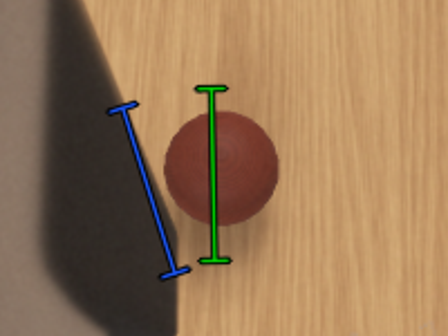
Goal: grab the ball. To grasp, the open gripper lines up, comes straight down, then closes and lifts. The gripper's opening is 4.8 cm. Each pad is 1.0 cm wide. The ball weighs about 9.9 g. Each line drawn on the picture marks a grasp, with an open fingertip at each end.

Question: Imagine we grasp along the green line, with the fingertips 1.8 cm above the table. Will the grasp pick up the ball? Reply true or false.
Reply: true
